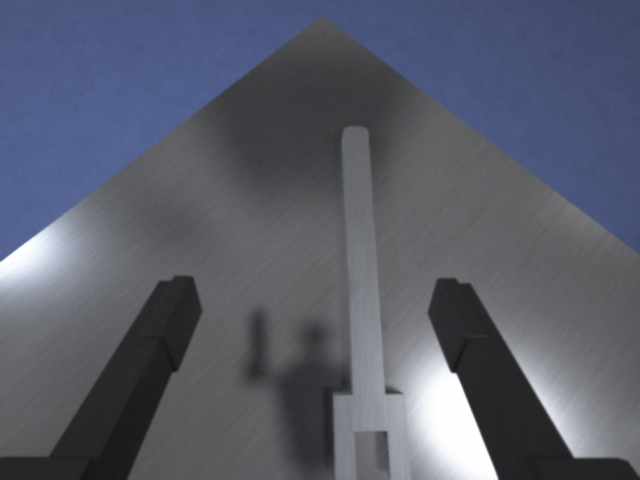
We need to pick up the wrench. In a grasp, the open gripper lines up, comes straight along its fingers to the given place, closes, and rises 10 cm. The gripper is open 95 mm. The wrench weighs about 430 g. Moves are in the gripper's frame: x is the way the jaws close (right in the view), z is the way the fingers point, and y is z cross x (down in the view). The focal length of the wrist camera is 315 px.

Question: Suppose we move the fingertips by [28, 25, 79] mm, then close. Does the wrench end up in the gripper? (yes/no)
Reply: yes

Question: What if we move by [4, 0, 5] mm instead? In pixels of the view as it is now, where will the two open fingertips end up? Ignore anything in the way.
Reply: [211, 286] and [436, 288]

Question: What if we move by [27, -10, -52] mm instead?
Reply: [234, 408] and [605, 409]

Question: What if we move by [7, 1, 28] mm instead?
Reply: [233, 255] and [428, 257]

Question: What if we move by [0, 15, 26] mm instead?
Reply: [221, 280] and [409, 281]

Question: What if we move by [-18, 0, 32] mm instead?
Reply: [181, 248] and [375, 250]

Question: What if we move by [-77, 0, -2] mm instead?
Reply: [4, 295] and [243, 297]

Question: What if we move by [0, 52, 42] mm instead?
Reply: [237, 309] and [393, 310]
